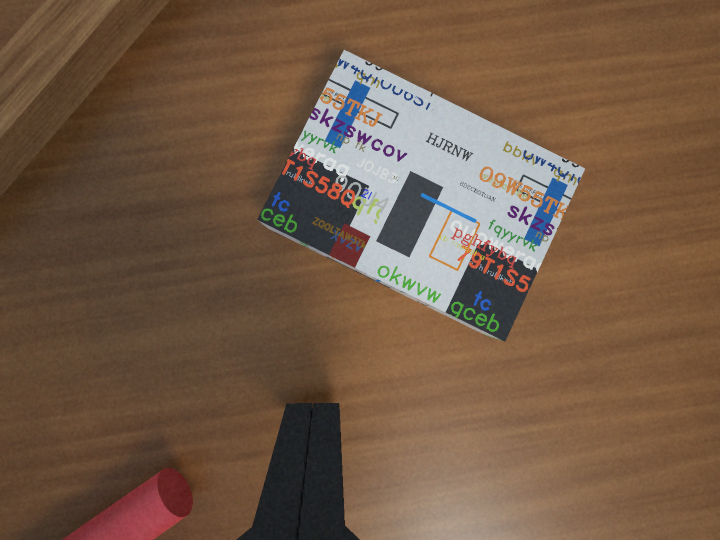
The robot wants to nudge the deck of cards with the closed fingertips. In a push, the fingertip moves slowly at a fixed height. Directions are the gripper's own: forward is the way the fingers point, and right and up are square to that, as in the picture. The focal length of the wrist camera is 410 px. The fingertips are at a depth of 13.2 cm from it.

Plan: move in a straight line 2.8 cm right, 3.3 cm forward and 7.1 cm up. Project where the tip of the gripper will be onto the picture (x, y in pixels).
(398, 177)

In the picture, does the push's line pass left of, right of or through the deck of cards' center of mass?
Left of it

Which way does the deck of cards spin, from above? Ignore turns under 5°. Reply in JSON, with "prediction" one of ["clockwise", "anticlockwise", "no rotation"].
{"prediction": "clockwise"}
